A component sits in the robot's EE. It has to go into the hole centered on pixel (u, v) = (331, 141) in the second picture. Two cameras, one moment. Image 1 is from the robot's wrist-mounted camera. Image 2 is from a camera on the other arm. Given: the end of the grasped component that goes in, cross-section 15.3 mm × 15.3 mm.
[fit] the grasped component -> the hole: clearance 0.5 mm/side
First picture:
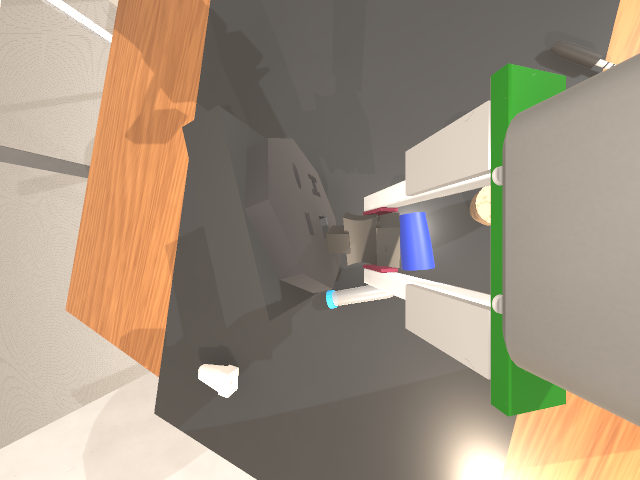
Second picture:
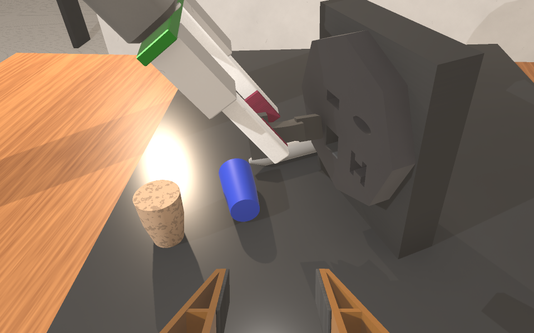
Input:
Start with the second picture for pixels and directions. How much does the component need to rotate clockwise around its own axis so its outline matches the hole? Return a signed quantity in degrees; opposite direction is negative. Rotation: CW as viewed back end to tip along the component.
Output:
26
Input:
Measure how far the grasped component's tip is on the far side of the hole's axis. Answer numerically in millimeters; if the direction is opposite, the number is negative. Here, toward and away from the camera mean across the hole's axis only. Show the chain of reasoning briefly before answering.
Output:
The second picture: tip at (320,125), hole at (331,141)
The first picture: tip at (329,239), hole at (325,226)
Let g be the gap along the axis, d the offset away from the second picture's camera, and s the offset downward in the second picture
s ≈ -12.0 mm
In the second picture it looks 4.1 mm out along the axis: 0.91 g + 0.41 d + 0.01 s = 4.1
In the first picture it looks 9.9 mm across the axis (down is positive): 0.88 d - 0.47 s = 9.9
Solving: g = 2.5 mm, d = 4.8 mm
=> 4.8
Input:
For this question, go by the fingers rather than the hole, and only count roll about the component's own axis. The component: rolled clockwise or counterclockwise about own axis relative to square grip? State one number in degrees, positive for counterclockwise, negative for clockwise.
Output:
25
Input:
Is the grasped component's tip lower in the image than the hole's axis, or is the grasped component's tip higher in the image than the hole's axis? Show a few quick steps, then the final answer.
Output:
Tip at (320,125), hole at (331,141)
Gap along the axis ≈ 2.4 mm
Pushed straight in, it lands at (323,124)
Its miss has a component of 17.9 px up in the image
Scale that way ≈ 1.49 px/mm
Offset = 17.9 / 1.49 = 12.0 mm
=> Higher
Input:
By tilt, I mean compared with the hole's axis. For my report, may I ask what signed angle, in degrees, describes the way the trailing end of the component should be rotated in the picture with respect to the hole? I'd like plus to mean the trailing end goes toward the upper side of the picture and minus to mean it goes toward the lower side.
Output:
-7°
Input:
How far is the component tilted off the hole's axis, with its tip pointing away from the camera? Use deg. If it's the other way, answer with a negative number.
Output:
-15
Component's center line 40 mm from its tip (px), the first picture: (385,239)
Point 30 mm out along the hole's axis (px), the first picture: (362,214)
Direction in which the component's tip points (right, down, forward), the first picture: [-0.95, 0.00, 0.30]
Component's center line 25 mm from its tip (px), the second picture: (283,131)
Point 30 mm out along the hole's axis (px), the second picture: (290,153)
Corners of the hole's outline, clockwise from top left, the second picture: (325,125), (337,137), (336,157), (325,145)
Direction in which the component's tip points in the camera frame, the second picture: [0.99, -0.15, 0.01]
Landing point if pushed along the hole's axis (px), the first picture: (326,240)
